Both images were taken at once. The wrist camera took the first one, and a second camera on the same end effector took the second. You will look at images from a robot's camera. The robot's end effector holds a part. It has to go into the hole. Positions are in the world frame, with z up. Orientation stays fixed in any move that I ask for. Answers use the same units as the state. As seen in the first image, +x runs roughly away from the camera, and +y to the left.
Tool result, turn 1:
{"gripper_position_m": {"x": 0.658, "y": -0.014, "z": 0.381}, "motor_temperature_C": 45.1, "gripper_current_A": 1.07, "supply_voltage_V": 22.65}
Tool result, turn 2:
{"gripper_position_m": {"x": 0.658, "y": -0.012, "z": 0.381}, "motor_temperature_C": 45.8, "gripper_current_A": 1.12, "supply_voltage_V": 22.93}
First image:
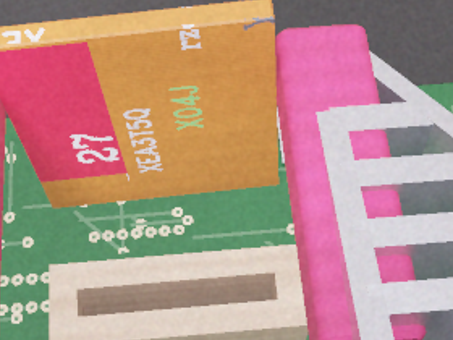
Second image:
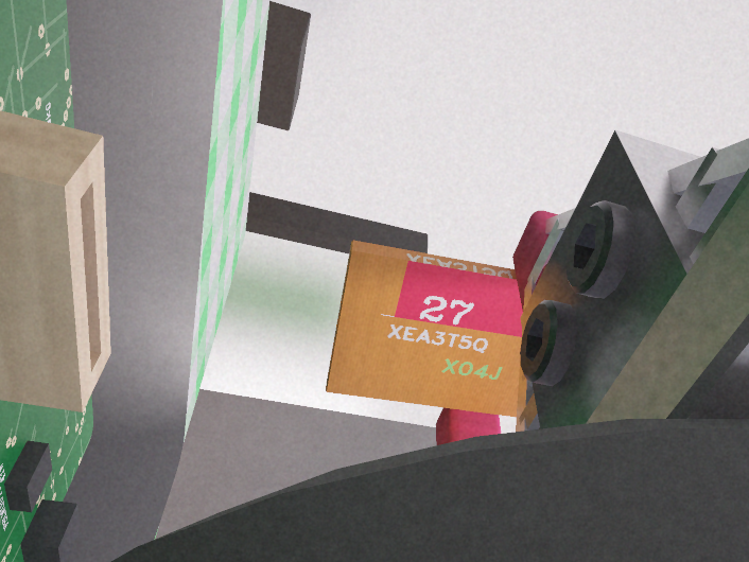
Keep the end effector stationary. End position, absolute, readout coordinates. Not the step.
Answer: {"x": 0.658, "y": -0.012, "z": 0.381}
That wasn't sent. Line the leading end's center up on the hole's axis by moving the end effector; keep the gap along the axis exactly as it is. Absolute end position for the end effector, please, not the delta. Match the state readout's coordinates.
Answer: {"x": 0.656, "y": -0.012, "z": 0.381}
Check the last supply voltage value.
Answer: 22.93 V
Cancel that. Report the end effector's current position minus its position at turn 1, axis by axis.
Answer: {"x": 0.000, "y": 0.002, "z": 0.000}
